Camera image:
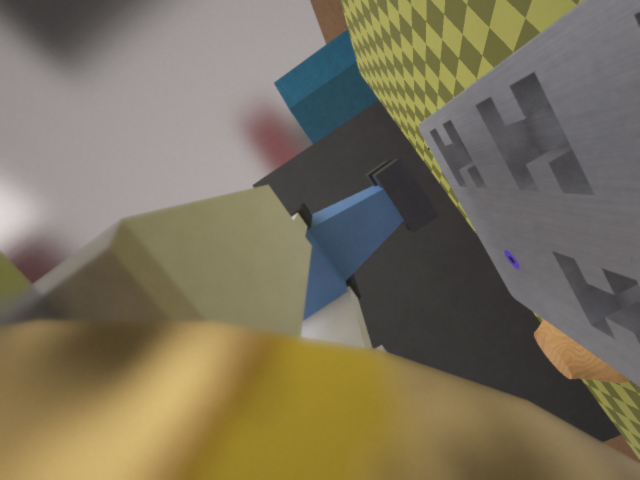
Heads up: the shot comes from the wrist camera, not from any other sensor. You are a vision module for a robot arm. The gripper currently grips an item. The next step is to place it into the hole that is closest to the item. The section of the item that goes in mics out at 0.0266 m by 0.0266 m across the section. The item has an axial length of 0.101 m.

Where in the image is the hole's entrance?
[455, 157]
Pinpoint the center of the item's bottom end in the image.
[411, 185]
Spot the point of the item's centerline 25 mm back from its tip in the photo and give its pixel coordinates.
[361, 219]
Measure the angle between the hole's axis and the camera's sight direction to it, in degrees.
73
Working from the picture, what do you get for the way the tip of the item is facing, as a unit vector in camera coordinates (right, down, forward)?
[0.82, -0.56, -0.12]
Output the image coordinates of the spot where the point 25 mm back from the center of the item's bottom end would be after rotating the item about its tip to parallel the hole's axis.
[359, 216]
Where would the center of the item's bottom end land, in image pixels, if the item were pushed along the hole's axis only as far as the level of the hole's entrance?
[454, 158]
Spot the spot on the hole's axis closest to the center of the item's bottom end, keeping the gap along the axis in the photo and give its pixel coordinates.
[411, 183]
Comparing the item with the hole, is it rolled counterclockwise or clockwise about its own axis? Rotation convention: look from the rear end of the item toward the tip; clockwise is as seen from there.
Clockwise
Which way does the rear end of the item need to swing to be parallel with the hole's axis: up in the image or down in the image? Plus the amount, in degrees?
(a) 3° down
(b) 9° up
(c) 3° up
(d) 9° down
c
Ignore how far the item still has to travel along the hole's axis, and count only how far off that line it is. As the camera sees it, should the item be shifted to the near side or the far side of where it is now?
the near side
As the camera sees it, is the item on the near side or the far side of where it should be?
the far side
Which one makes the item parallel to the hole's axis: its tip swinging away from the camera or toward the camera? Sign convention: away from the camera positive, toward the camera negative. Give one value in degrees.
-3
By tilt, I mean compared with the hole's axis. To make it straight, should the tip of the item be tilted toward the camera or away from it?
The tip should be tilted 3° toward the camera.
